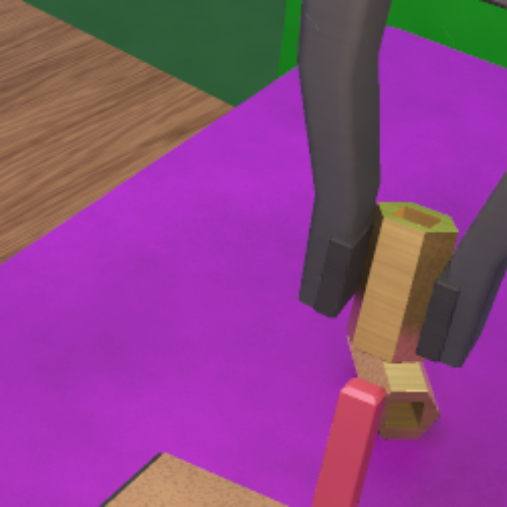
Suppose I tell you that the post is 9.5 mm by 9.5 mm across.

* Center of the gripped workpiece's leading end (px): [384, 345]
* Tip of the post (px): [365, 386]
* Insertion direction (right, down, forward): [-0.19, 0.96, 0.22]
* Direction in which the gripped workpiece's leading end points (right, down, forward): [-0.19, 0.96, 0.22]
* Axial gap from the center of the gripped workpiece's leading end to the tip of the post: 9.3 mm
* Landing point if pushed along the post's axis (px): [376, 379]
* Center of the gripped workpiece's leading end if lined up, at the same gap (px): [373, 352]

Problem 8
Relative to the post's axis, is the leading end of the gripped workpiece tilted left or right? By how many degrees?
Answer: 0.0°

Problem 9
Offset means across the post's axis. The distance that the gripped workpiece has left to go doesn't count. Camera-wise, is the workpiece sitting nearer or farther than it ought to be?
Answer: farther

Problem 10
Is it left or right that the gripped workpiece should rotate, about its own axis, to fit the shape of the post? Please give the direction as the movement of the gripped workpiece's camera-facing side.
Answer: Right

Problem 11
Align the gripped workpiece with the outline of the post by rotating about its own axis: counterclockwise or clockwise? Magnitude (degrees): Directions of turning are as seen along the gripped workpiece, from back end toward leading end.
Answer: Counterclockwise, 4.8°

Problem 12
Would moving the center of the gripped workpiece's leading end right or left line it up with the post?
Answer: Left
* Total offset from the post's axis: 6.3 mm
